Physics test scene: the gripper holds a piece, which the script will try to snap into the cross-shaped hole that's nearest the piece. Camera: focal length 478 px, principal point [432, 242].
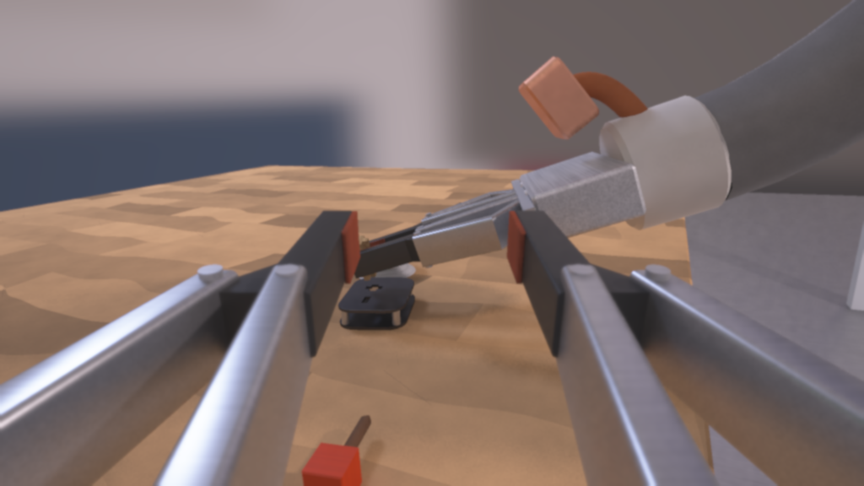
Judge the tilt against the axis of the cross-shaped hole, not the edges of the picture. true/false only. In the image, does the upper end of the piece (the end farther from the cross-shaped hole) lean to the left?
true
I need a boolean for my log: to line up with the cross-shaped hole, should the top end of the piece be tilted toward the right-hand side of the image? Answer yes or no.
yes
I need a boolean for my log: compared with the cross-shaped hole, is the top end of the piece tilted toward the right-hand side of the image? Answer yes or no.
no
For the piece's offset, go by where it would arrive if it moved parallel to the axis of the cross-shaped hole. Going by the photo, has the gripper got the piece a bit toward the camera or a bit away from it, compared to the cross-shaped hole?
A bit toward the camera, 4.1 mm.
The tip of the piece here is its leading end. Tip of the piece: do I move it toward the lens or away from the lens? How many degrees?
Toward the lens, 16°
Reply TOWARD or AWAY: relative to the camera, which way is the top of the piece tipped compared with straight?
TOWARD
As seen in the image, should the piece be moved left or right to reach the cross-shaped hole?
Right
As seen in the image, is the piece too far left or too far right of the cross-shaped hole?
Too far left
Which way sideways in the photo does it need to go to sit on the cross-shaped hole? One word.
right
